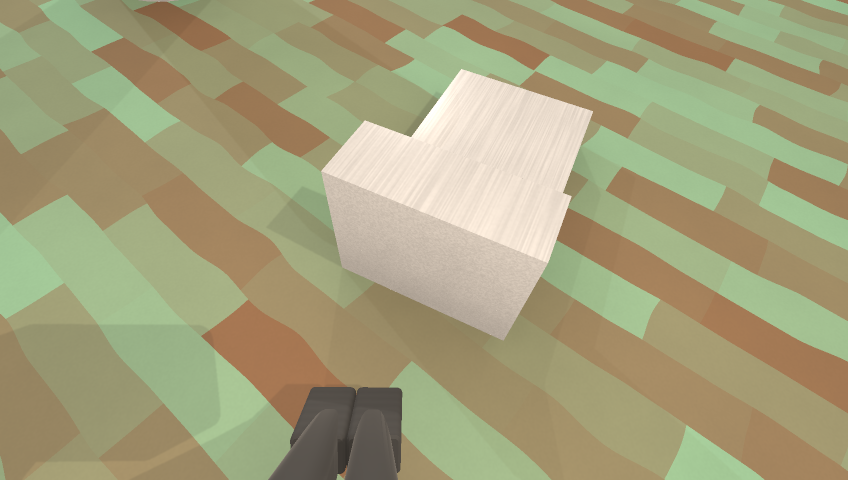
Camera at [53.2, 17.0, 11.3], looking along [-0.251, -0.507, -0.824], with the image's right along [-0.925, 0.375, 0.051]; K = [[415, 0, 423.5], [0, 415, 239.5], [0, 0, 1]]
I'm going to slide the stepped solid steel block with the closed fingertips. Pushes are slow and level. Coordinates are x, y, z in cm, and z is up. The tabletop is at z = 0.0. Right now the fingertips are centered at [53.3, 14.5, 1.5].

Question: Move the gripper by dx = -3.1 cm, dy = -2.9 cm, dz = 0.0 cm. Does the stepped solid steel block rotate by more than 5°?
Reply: No.
